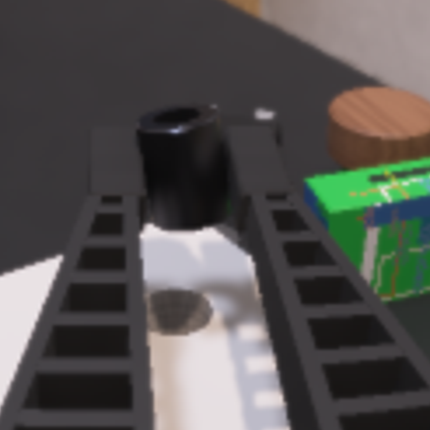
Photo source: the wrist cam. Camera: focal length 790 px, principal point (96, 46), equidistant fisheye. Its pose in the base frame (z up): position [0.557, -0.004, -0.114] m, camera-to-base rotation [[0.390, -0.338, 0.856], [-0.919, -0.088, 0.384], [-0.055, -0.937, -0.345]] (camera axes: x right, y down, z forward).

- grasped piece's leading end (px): (191, 214)
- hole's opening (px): (174, 311)
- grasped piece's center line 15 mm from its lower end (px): (180, 143)
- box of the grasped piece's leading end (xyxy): [151, 197, 231, 232]
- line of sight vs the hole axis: 50°
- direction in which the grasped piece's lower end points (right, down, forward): [0.17, 0.97, 0.19]
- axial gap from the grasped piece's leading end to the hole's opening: 24.8 mm
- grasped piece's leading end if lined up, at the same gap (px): (174, 214)
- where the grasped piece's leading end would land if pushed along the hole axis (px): (190, 312)
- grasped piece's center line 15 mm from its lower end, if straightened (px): (191, 146)

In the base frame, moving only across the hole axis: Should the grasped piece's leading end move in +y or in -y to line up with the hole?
+y

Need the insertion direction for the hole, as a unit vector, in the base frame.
[0.00, 0.00, -1.00]

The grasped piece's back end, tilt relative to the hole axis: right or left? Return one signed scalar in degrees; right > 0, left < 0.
-8

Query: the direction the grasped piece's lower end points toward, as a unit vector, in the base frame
[-0.10, -0.17, -0.98]

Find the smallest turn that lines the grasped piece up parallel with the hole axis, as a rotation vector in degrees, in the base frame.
[10, -6, 0]

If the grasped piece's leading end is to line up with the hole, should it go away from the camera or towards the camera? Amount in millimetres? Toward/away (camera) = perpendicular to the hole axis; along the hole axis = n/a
0.3 mm away

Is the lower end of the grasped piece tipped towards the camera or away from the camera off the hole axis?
towards

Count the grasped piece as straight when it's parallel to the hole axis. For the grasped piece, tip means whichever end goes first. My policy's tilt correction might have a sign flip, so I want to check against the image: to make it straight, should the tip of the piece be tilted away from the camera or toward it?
The tip should be tilted away from the camera.
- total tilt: 11°
